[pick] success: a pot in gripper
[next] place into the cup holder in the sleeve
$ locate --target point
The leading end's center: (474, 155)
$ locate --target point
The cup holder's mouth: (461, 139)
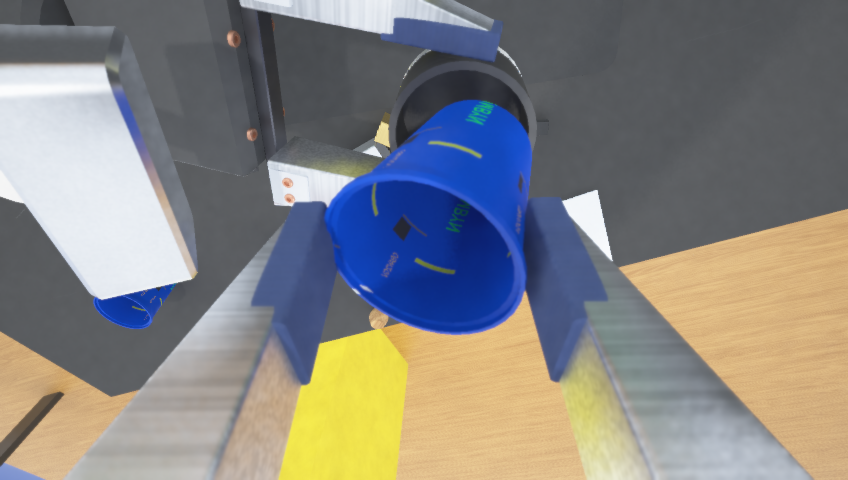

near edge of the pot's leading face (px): (473, 100)
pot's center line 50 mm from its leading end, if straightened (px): (480, 259)
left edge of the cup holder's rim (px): (396, 143)
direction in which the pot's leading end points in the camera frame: [0.34, -0.62, 0.71]
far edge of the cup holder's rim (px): (463, 194)
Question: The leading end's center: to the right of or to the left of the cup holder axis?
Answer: right
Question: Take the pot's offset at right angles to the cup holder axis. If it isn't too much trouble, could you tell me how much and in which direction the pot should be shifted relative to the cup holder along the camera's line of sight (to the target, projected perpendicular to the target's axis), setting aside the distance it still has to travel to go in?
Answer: 3.8 mm toward the camera
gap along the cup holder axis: 5.1 mm
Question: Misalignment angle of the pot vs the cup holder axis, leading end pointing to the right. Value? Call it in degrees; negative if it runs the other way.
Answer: 15.3
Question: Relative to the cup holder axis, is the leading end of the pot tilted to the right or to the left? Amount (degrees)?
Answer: right, 15.3 deg
